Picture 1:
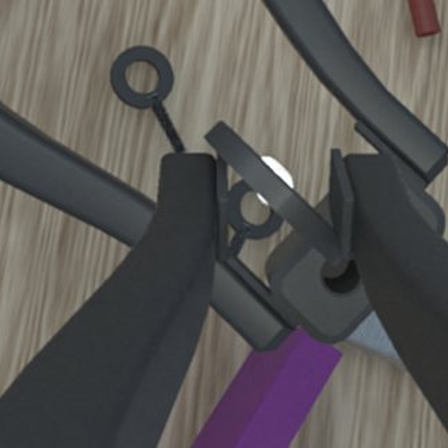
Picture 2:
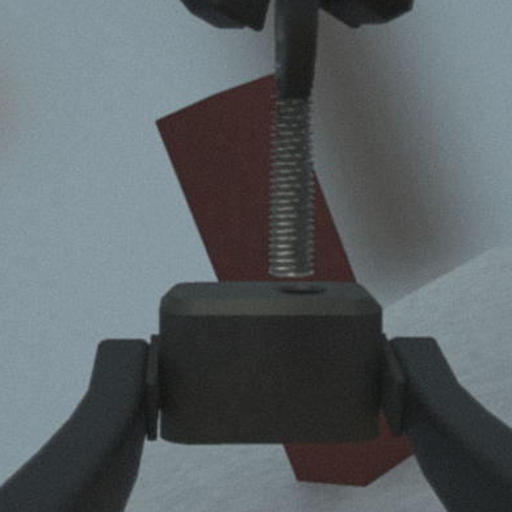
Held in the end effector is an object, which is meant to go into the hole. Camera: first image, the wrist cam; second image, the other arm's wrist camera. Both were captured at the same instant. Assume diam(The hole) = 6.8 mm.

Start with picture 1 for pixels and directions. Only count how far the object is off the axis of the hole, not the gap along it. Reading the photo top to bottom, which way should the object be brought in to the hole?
Toward the bottom
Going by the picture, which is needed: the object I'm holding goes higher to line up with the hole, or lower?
lower
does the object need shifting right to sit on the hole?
yes
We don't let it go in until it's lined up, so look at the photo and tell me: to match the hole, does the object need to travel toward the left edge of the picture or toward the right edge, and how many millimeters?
Toward the right edge, 14.2 mm
